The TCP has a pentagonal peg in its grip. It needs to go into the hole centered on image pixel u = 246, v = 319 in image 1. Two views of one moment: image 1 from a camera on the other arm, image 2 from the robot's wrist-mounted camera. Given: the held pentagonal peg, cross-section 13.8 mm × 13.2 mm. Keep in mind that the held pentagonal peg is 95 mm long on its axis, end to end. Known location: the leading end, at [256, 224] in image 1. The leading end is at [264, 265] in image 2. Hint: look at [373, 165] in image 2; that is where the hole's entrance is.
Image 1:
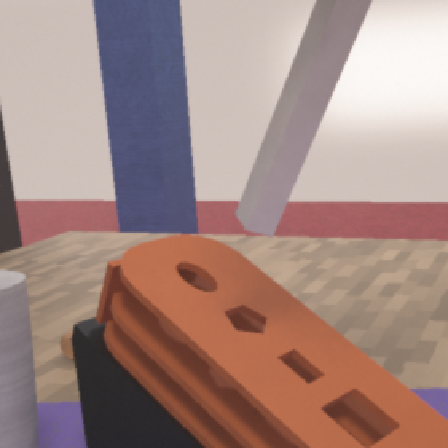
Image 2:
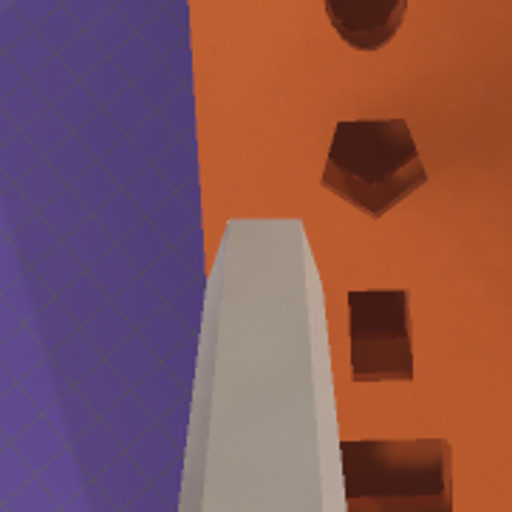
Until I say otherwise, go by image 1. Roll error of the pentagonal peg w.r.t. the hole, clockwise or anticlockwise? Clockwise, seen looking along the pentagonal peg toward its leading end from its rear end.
Clockwise
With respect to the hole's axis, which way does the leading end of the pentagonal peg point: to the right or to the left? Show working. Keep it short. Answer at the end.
Leading end at [256, 224]
50 mm back along its center line: [320, 66]
If it were straight, that would be at [312, 65]
The difference has a component of 7.4 px to the right
At about 3.77 px/mm, that's 7.4 / 3.77 = 2.0 mm
Its rear end leans asin(2.0 / 50) = 2° that way, so its leading end points to the left
Answer: Left
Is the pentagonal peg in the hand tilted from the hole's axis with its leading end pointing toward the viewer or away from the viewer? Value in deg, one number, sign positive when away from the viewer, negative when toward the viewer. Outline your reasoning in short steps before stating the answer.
If it were straight, the pentagonal peg would be seen about 62° from end-on
It's seen about 64° from end-on
Its rear end leans 64 - 62 = 2° away from the viewer, so its leading end points toward the viewer
Answer: -2
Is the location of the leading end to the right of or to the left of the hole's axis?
Left
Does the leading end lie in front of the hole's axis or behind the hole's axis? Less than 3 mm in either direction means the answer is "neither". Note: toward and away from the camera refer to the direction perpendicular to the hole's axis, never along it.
In front
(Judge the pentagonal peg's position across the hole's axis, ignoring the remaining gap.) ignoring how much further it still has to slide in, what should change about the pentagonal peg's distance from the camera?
make it farther
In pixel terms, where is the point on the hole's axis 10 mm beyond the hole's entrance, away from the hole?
[255, 297]
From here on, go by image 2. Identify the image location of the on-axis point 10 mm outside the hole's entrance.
[375, 183]
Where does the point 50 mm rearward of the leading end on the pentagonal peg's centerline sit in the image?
[262, 474]
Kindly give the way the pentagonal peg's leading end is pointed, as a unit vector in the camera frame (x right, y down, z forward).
[0.02, -0.16, 0.99]
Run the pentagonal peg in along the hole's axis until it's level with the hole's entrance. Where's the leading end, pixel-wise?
[277, 171]
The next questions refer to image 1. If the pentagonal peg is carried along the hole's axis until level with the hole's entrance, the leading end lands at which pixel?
[219, 331]
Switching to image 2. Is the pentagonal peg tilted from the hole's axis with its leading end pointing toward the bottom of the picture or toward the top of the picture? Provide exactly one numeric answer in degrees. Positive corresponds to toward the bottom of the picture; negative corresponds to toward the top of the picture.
-1
